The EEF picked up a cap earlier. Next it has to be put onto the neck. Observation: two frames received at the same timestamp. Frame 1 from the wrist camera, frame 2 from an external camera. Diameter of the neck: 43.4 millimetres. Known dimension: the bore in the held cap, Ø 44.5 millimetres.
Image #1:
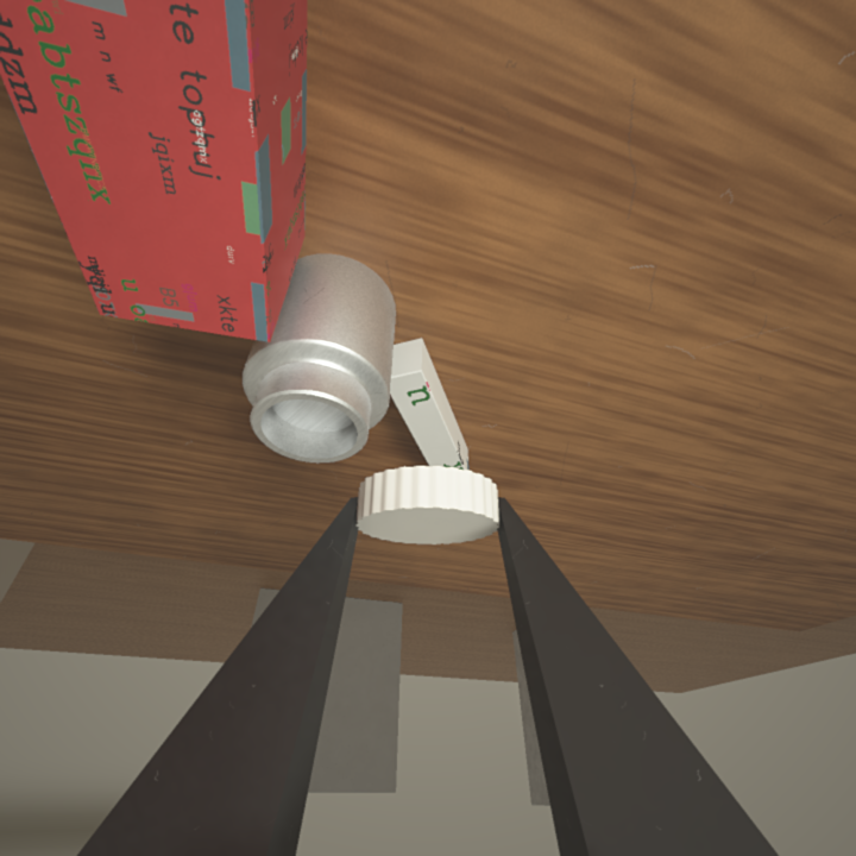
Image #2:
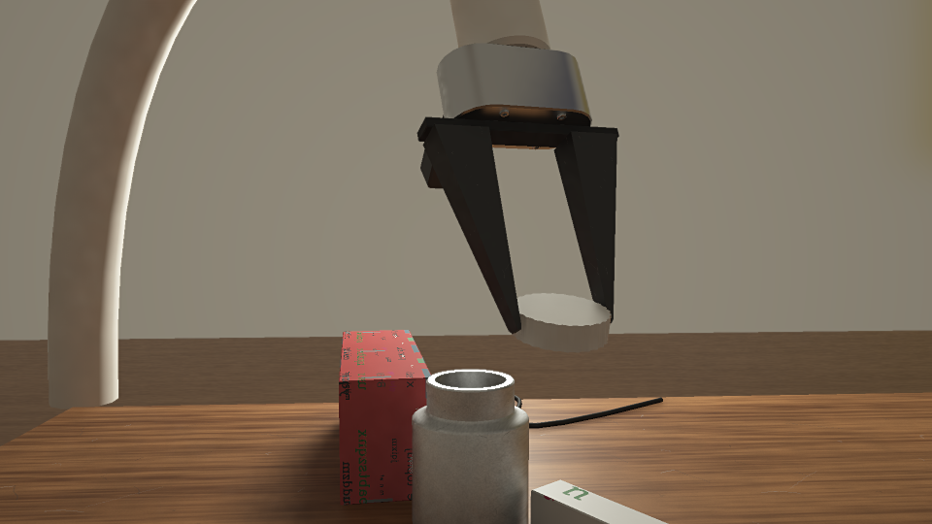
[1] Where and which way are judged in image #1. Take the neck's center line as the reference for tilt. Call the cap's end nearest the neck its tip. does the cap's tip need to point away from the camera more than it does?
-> yes
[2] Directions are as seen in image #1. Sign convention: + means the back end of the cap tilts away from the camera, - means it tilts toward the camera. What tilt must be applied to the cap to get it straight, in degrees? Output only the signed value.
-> -12
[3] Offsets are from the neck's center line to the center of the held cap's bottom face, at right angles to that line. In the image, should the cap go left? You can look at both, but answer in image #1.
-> Yes
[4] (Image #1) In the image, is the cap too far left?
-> No
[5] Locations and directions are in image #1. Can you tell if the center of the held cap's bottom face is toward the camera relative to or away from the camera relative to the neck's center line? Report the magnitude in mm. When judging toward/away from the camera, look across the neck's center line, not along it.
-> 1.0 mm away
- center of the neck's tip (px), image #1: [310, 431]
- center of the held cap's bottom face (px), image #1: [428, 491]
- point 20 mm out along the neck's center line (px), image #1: [300, 476]
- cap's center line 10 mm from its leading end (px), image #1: [427, 519]
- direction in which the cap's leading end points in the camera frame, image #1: [0.01, -0.89, 0.45]
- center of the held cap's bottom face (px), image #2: [558, 333]
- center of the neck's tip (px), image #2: [470, 379]
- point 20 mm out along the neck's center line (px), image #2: [470, 338]
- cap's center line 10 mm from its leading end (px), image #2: [560, 314]
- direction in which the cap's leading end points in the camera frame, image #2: [-0.07, 0.96, 0.26]
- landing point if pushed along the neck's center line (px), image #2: [557, 375]
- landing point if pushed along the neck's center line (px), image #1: [428, 444]
